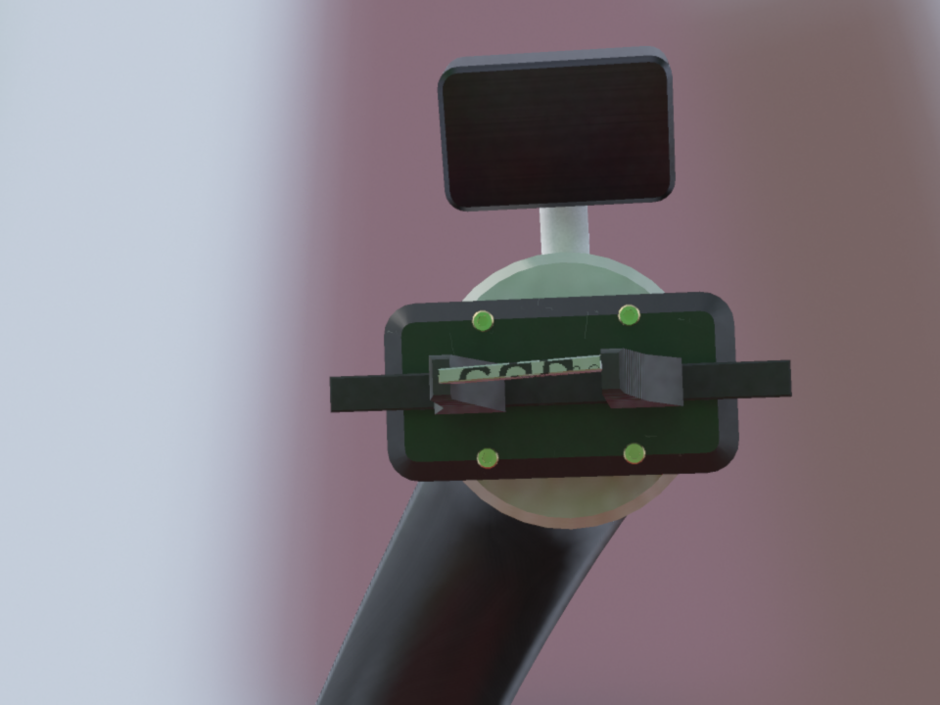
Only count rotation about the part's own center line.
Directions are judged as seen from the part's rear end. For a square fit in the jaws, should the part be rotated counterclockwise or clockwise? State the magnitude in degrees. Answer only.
counterclockwise, 3°
